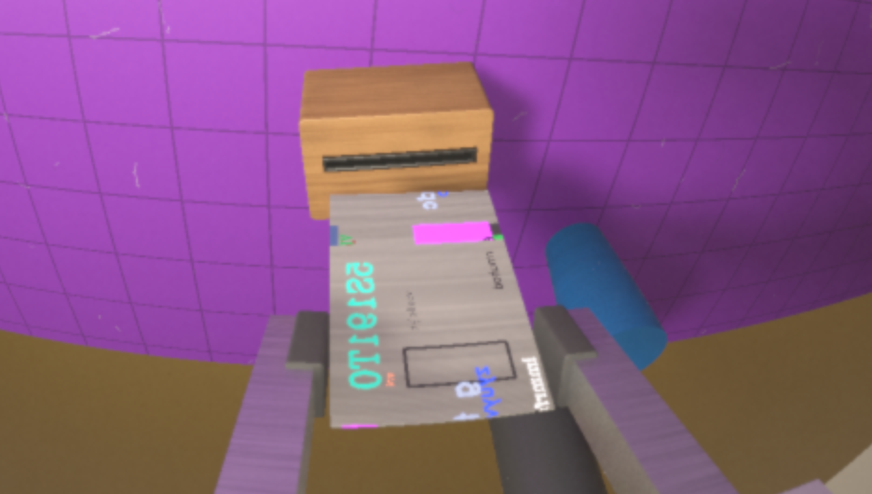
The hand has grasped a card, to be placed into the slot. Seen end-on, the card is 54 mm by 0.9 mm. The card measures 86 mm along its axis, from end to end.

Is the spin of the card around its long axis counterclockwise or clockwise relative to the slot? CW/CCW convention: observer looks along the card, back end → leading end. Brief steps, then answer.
Across its leading end, its midline runs from (334, 195) to (483, 191)
Matched to the slot, that would run from (334, 198) to (484, 188)
So it's rolled about 3° clockwise
So: Clockwise

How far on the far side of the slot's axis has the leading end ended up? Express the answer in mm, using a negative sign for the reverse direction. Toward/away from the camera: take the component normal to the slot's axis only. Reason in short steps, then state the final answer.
Leading end at (410, 193), slot at (400, 162)
Gap along the axis ≈ 27.7 mm
Pushed straight in, it lands at (402, 146)
Its miss has a component of 15.3 px to the near side
Scale that way ≈ 2.09 px/mm
Offset = 15.3 / 2.09 = 7.3 mm
So: -7.3
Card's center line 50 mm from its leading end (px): (428, 309)
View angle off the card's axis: 41 deg
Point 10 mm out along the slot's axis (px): (403, 178)
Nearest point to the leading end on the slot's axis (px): (407, 210)
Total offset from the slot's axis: 7.5 mm
